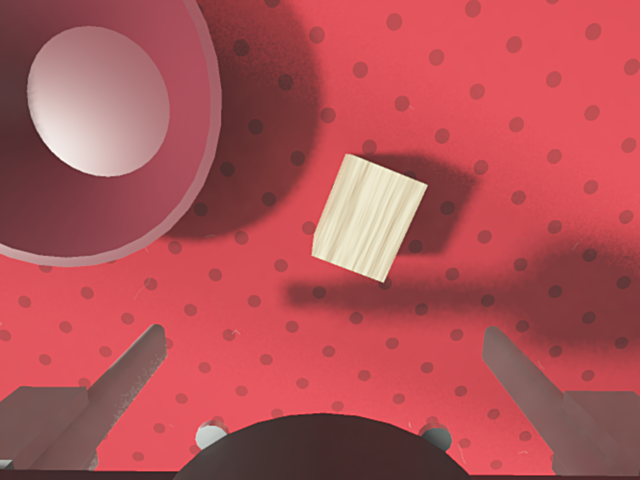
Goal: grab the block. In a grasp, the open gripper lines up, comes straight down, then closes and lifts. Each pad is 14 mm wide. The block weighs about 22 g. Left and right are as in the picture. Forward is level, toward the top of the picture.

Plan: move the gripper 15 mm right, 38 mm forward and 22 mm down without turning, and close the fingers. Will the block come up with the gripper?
Yes.
